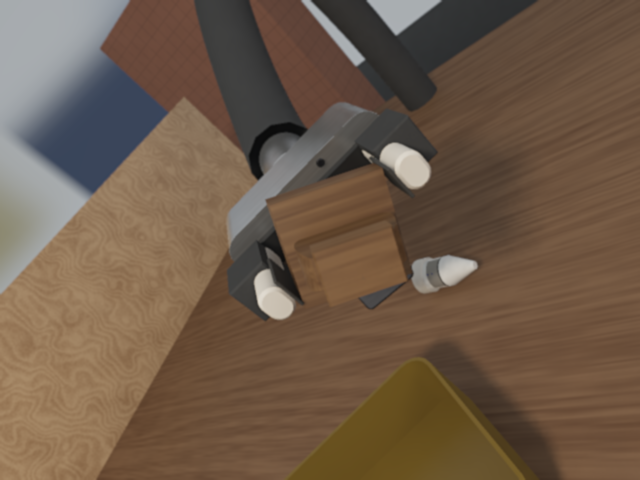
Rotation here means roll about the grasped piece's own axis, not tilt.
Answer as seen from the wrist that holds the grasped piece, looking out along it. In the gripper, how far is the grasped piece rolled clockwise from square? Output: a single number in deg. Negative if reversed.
-27
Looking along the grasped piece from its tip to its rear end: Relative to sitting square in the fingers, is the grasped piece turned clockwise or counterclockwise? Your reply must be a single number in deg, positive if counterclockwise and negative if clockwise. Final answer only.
-27
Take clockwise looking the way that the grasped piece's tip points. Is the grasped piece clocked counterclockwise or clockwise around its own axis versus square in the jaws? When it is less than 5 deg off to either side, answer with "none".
Counterclockwise
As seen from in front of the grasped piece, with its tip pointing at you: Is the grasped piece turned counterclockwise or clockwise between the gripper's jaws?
Clockwise
